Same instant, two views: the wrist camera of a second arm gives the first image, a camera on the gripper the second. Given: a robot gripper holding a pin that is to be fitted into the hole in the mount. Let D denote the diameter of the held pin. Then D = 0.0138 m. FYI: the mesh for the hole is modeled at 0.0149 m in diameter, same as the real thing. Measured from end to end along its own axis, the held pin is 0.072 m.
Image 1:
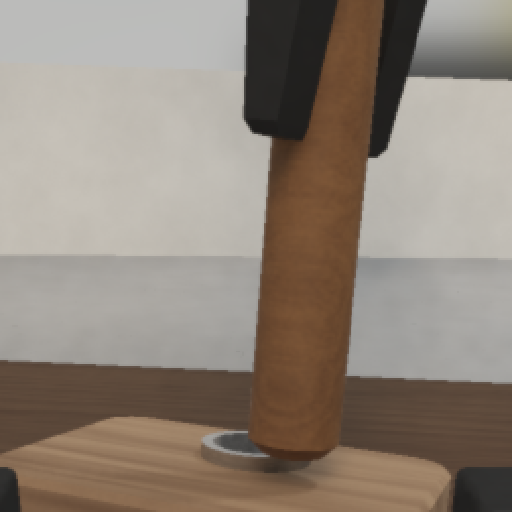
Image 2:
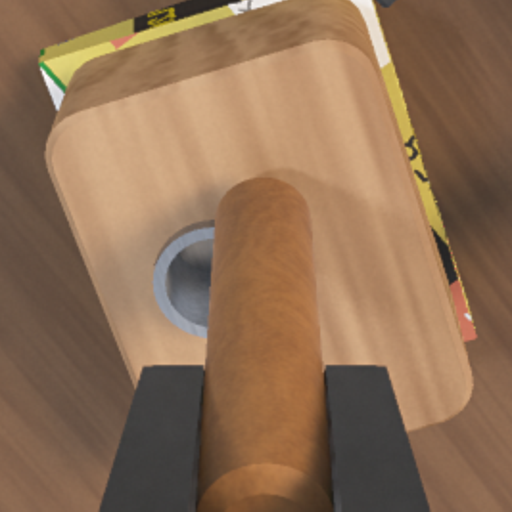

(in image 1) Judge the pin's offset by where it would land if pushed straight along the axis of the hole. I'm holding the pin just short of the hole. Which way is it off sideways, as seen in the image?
Right.
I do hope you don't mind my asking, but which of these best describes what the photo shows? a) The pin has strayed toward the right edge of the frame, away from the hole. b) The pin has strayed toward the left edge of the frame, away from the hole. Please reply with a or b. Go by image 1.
a
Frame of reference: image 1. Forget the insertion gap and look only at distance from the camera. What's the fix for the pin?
Move it away from the camera.
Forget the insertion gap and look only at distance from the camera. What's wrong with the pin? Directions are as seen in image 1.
Too close to the camera.
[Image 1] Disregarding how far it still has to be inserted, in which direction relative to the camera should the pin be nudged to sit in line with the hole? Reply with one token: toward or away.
away
